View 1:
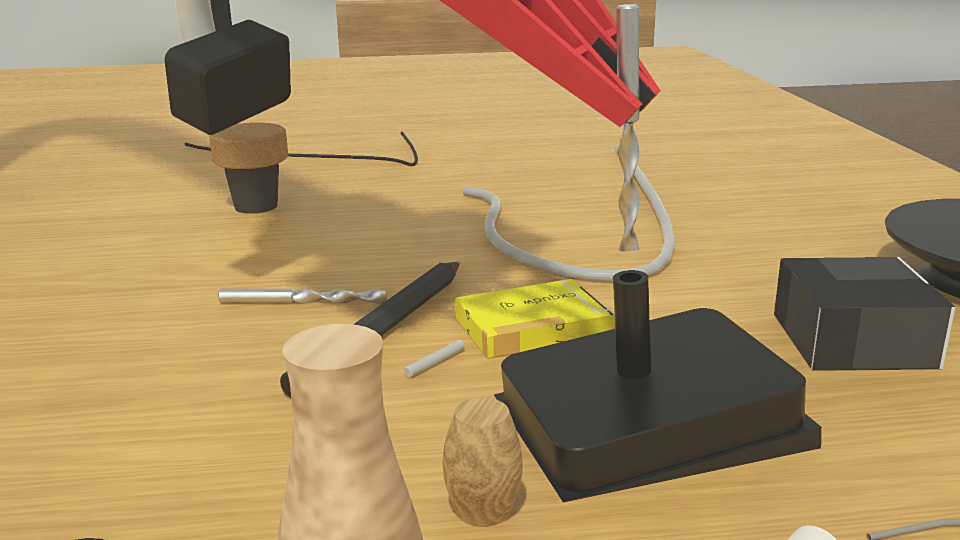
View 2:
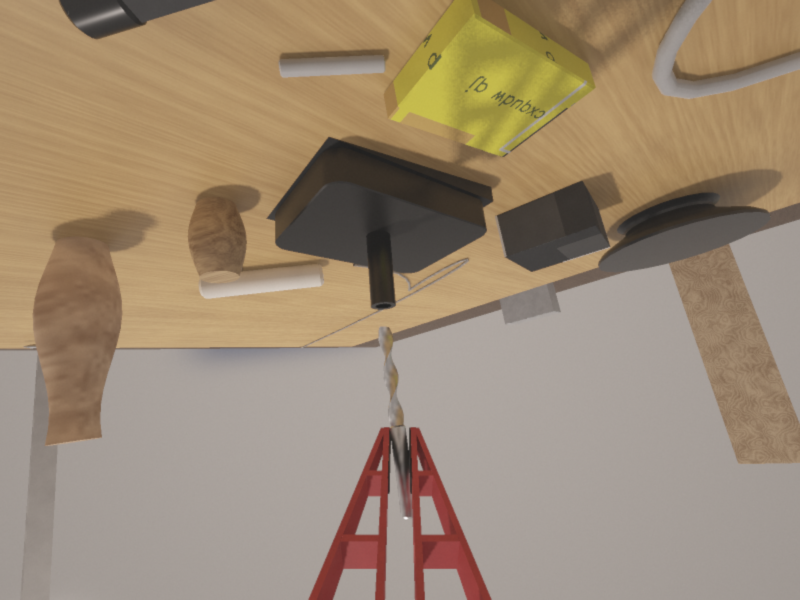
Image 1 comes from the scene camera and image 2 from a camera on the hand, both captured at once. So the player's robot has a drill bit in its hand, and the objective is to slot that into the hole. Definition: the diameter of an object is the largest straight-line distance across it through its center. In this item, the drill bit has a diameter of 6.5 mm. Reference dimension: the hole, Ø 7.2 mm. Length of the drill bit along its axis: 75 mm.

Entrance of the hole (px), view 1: (630, 277)
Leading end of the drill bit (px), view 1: (629, 249)
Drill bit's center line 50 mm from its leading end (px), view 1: (628, 92)
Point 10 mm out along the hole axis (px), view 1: (629, 249)
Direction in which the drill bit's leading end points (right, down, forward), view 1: [0.07, 0.93, 0.37]
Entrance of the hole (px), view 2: (383, 306)
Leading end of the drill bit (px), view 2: (384, 327)
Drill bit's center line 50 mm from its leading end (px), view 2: (400, 447)
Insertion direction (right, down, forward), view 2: [-0.08, -0.95, 0.30]
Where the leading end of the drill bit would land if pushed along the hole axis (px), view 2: (382, 306)
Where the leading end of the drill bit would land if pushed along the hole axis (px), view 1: (630, 277)

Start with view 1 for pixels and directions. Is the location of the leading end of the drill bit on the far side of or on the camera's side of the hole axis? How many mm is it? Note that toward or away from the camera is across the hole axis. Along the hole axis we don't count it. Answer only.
Camera's side, 0.2 mm

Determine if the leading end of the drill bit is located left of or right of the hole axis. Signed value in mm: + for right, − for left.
-0.1

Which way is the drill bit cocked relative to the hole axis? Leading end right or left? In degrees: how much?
Left, 2 degrees

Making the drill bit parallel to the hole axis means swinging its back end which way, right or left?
Left

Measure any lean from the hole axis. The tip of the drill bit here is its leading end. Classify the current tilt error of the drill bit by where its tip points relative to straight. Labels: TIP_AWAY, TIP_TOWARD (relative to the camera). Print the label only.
TIP_TOWARD

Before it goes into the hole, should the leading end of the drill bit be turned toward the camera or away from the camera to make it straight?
away
